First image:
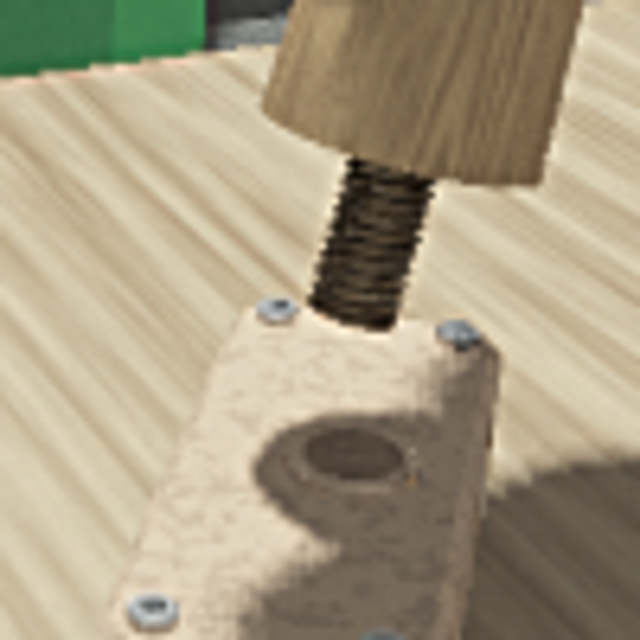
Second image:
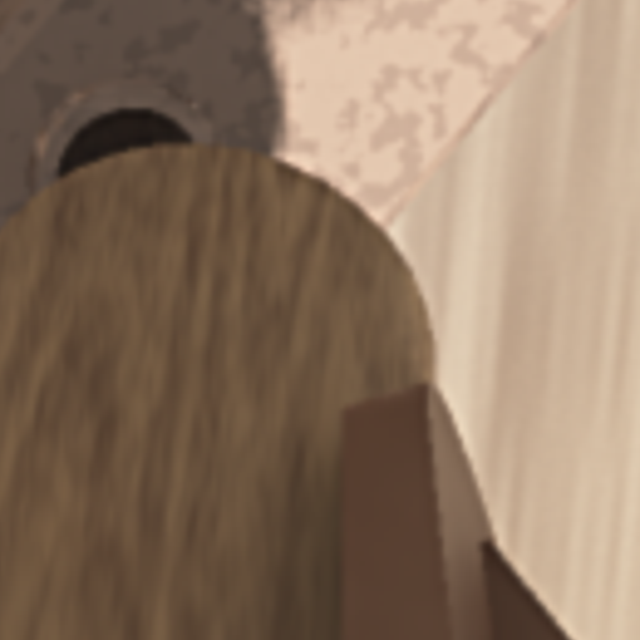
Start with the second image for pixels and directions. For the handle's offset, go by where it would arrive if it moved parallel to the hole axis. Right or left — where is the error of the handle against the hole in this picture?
Right

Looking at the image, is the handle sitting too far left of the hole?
No

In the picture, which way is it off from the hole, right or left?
right

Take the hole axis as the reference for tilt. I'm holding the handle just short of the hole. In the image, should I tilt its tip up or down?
Down

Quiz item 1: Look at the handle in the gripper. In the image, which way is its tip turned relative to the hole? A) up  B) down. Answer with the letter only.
A

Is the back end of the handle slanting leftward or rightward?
It slants leftward.
